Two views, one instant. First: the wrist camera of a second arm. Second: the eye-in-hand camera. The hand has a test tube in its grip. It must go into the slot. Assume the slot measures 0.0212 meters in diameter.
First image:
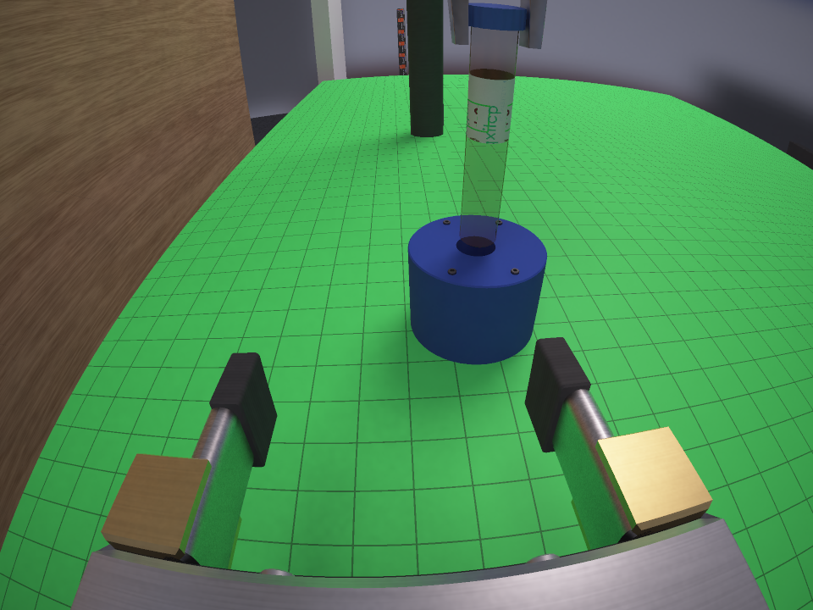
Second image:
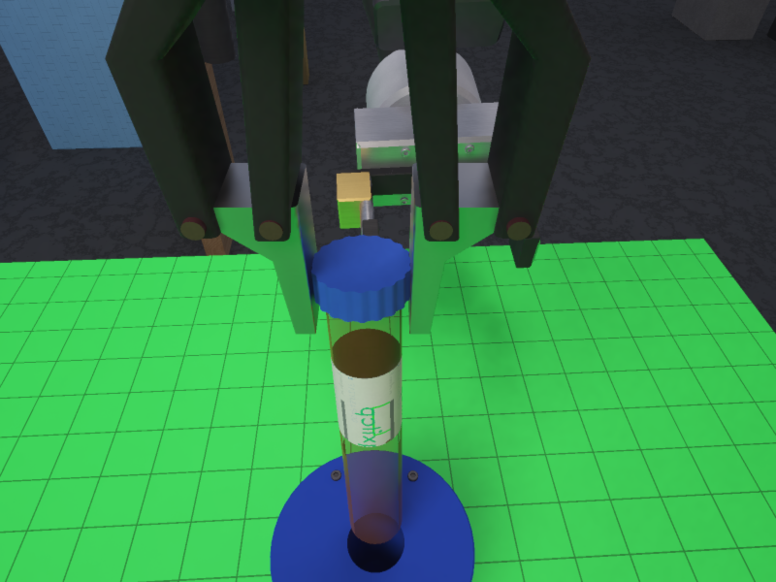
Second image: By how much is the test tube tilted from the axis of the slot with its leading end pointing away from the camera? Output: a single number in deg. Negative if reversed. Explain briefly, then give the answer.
If it were straight, the test tube would be seen about 22° from end-on
It's seen about 29° from end-on
Its tail end leans 29 - 22 = 7° away from the camera, so its leading end points toward the camera
=> -7
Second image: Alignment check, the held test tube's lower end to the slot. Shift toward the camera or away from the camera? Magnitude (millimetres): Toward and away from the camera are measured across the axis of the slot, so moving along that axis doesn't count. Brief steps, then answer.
The second image: leading end at (376, 519), slot at (375, 541)
The first image: leading end at (477, 237), slot at (475, 245)
Let g be the gap along the axis, d the offset away from the second image's camera, and s the offset to the right in the second image
s ≈ 0.4 mm
In the second image it looks 7.2 mm out along the axis: 0.34 g + 0.94 d = 7.2
In the first image it looks 4.4 mm out along the axis: 0.86 g - 0.49 d - 0.11 s = 4.4
Solving: g = 7.9 mm, d = 4.8 mm
=> 4.8 mm toward
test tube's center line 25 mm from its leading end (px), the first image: (481, 195)
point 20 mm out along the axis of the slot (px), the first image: (477, 212)
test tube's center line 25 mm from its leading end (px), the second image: (373, 480)
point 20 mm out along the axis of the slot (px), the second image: (374, 519)
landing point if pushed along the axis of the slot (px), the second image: (376, 528)
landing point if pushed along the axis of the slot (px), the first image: (476, 250)
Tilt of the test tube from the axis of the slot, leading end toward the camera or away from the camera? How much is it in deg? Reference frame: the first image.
7° away
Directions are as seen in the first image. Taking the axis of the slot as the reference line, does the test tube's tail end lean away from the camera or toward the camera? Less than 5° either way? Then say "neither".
toward
